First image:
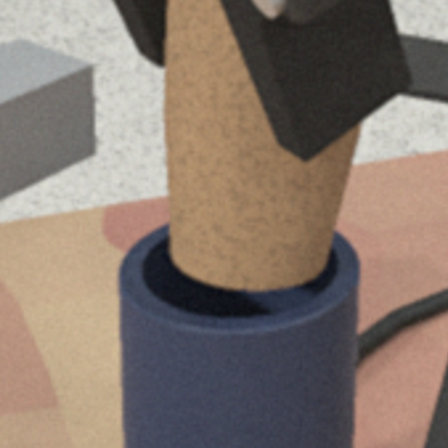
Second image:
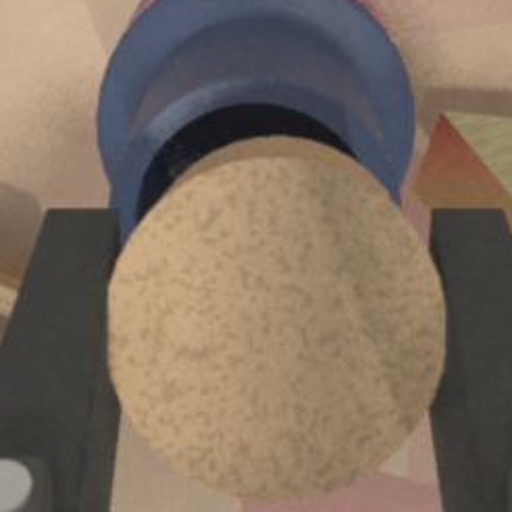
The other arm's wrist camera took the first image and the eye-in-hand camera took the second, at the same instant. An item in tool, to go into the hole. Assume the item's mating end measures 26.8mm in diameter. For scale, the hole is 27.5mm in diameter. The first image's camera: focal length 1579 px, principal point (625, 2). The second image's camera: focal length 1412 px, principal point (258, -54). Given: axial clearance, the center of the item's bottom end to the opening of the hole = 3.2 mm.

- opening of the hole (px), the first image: (241, 264)
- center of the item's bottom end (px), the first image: (249, 254)
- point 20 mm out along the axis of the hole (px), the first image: (241, 140)
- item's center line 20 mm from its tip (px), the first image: (263, 122)
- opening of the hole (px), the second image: (255, 221)
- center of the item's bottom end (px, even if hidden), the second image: (278, 233)
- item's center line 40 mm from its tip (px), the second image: (275, 325)
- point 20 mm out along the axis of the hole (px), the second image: (254, 281)
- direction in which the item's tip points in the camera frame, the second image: [0.02, 0.01, 1.00]
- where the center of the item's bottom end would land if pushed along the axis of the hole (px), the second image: (278, 224)
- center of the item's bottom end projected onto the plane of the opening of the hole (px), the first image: (249, 273)
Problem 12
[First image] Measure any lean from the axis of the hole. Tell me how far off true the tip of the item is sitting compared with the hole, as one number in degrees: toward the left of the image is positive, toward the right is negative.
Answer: 5°
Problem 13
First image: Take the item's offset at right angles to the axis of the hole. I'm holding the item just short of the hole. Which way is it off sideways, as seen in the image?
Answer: Right.
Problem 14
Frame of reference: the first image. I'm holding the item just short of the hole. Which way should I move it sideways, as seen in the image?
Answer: Left.
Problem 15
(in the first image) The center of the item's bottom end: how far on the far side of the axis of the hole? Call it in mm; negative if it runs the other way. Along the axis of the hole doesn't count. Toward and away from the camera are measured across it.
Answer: -2
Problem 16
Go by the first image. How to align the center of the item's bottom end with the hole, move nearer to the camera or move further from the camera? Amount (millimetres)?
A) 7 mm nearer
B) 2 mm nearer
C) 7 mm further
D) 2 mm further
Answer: D
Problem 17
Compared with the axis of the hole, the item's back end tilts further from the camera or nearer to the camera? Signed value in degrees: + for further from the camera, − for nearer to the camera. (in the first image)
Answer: +5
